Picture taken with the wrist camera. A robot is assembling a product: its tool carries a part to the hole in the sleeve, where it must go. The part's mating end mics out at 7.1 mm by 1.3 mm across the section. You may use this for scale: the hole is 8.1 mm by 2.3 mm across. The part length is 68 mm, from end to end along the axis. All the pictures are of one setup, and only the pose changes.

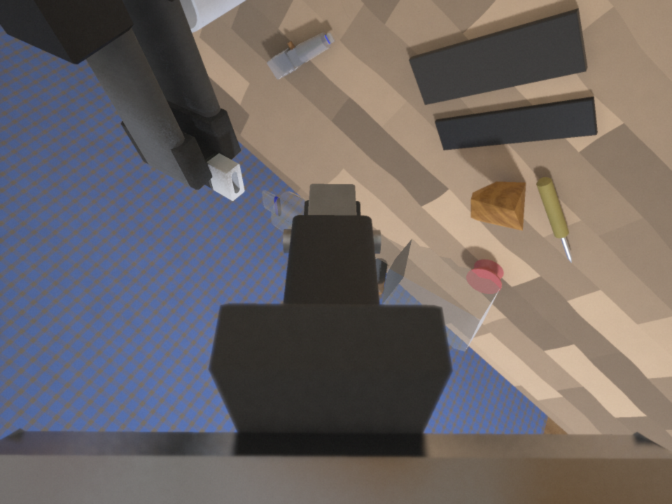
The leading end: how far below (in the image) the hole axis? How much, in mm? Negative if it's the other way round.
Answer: 0.0
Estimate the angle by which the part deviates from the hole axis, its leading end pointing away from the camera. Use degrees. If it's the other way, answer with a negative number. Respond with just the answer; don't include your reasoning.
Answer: 0.0
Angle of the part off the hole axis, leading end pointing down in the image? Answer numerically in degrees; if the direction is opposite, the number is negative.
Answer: 0.0
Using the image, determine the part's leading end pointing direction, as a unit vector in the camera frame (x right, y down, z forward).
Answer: [-0.81, -0.46, 0.36]

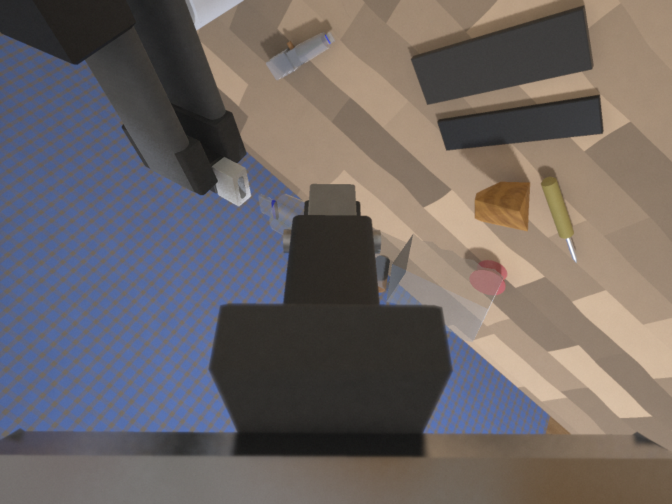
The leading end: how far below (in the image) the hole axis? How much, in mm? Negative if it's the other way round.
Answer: 1.3
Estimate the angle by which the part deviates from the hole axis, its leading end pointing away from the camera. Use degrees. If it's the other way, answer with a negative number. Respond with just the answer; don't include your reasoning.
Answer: -1.4
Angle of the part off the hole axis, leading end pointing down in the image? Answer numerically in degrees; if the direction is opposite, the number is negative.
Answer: 3.1
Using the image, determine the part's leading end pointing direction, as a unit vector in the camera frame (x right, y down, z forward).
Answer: [-0.85, -0.41, 0.33]

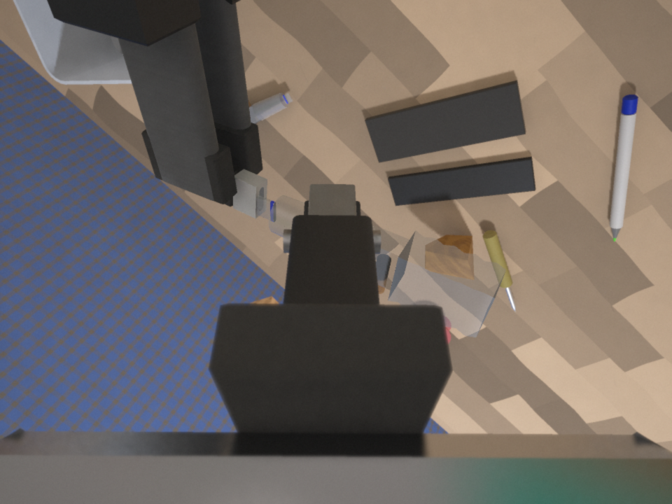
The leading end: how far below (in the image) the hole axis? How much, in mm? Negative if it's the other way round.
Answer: 1.9
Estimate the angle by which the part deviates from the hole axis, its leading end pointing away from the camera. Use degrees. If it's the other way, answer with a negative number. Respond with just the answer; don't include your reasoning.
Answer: 1.0
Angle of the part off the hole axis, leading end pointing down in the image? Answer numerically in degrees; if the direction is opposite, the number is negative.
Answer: 1.1
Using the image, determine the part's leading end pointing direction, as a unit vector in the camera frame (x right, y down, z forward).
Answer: [-0.88, -0.38, 0.30]

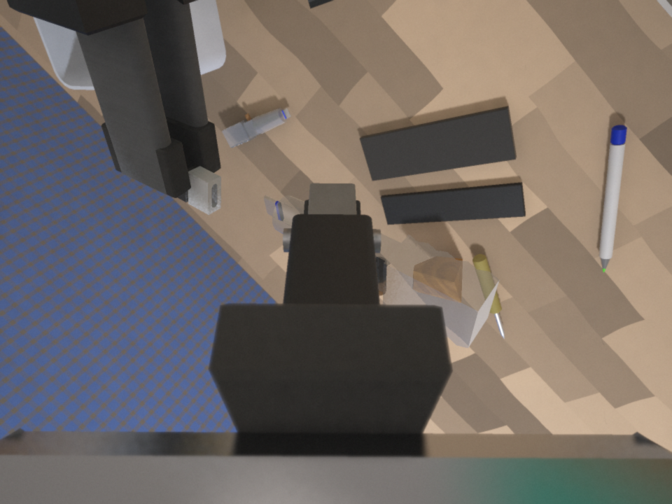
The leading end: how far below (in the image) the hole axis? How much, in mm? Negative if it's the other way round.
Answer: -4.8
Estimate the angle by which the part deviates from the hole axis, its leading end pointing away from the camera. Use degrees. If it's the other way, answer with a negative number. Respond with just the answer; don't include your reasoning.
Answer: 7.7
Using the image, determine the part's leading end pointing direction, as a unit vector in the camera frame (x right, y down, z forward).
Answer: [-0.79, -0.42, 0.45]

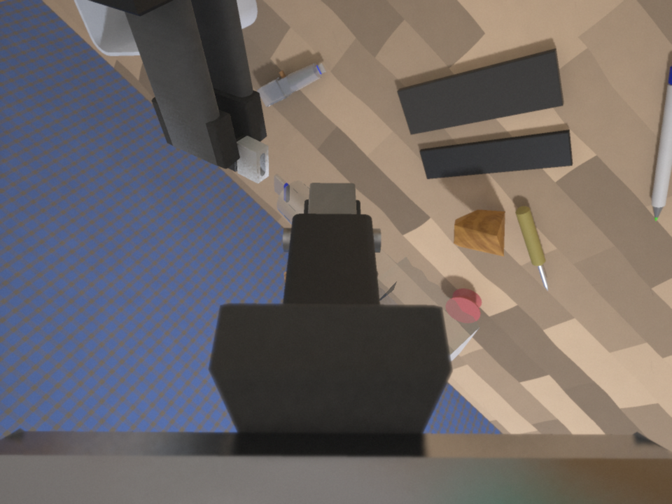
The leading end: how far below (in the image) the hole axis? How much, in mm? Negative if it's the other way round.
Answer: 2.9
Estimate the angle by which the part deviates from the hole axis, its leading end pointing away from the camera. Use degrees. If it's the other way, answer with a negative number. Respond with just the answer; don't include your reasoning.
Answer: 4.5
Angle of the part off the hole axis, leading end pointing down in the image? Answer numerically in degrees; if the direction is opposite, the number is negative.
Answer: -14.3
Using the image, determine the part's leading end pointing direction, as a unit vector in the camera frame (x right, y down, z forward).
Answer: [-0.66, -0.64, 0.38]

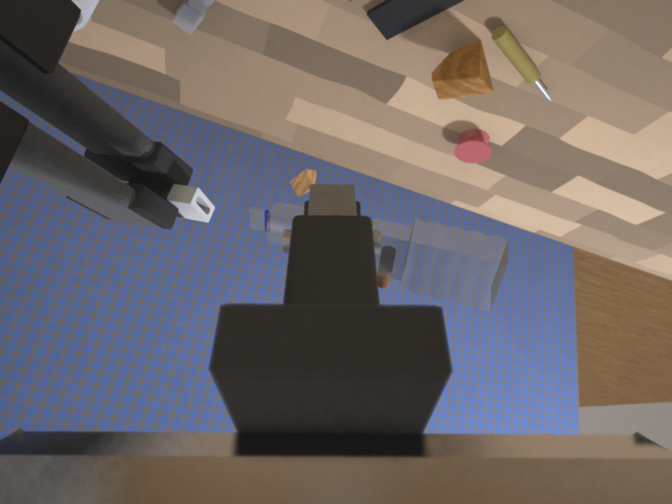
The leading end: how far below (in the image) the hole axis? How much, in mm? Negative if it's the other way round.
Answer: 0.9
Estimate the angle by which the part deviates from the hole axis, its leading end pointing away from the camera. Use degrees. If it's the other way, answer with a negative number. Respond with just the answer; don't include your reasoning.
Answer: -6.6
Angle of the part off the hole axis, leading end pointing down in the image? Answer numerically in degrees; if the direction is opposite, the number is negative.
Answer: -3.0
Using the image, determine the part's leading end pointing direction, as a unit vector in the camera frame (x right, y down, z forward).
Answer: [-0.96, -0.23, 0.19]

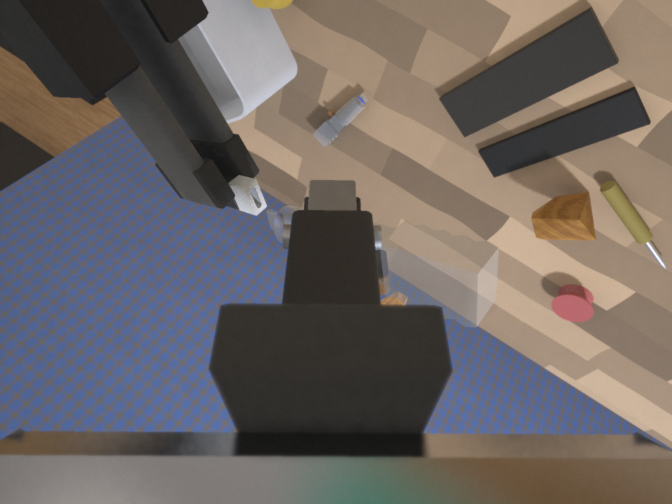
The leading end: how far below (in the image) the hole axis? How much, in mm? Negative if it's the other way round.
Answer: 5.3
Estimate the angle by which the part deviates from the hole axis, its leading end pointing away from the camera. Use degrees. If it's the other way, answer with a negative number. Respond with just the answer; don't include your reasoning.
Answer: 0.0
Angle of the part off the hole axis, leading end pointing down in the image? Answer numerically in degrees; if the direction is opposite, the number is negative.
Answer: 0.0
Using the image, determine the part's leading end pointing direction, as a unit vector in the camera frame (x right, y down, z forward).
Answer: [-0.78, -0.26, 0.58]
